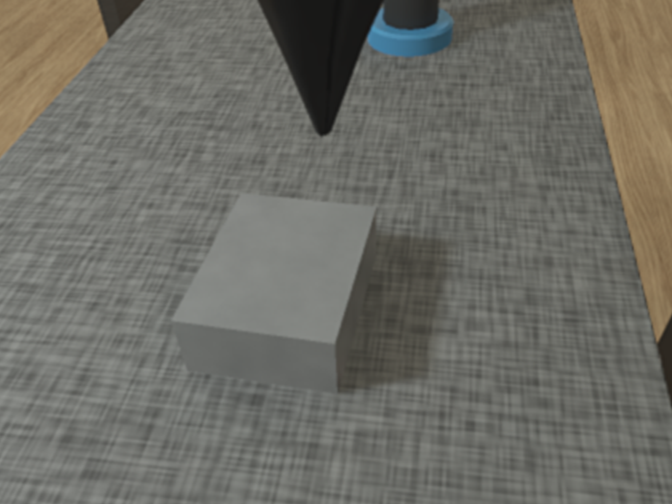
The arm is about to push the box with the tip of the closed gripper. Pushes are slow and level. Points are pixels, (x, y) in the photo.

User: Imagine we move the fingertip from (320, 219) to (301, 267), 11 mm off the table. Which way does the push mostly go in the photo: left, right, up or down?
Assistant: down

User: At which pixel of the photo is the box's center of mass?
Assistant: (285, 285)

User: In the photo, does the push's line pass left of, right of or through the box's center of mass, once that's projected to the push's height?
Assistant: Through it

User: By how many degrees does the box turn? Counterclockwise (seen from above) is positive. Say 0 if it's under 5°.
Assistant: 0
